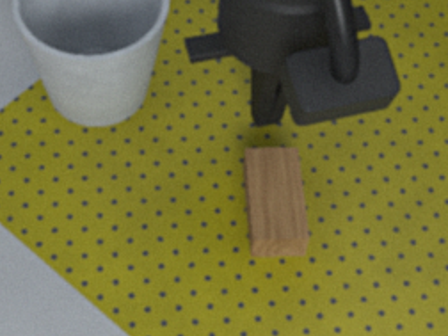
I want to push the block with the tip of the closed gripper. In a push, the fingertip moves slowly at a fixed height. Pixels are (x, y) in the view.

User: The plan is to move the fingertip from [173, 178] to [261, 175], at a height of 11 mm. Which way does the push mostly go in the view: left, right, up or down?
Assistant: right

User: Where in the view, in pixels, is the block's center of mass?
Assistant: [274, 201]

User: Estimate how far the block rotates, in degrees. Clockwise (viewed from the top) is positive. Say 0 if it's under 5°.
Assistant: 26
